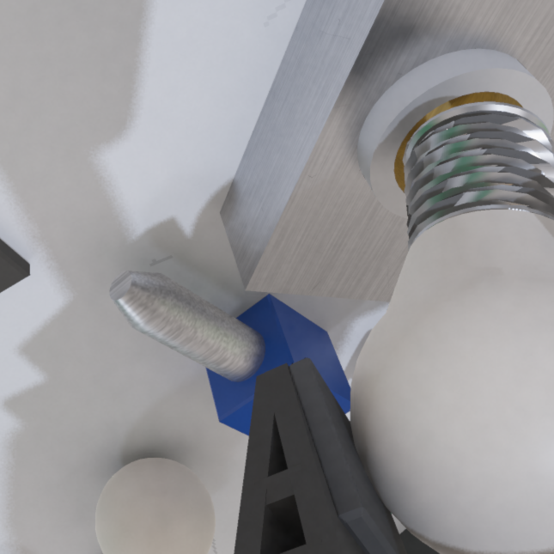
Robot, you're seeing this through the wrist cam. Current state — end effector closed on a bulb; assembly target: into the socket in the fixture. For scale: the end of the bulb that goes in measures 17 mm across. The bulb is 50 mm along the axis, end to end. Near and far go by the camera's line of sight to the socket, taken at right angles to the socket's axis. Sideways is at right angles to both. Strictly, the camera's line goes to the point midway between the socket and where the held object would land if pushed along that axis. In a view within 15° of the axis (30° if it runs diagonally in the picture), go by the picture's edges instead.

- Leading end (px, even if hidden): (475, 150)
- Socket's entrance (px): (460, 150)
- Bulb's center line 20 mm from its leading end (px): (491, 282)
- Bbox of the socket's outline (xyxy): [394, 91, 528, 203]
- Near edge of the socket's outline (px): (430, 111)
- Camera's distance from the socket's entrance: 10.8 cm
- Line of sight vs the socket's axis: 47°
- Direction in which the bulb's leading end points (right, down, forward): [0.18, -0.78, 0.60]
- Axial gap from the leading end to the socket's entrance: 6 mm
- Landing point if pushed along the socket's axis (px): (454, 123)
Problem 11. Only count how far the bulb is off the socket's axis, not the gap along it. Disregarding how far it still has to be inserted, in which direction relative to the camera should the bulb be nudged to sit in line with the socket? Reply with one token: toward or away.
away
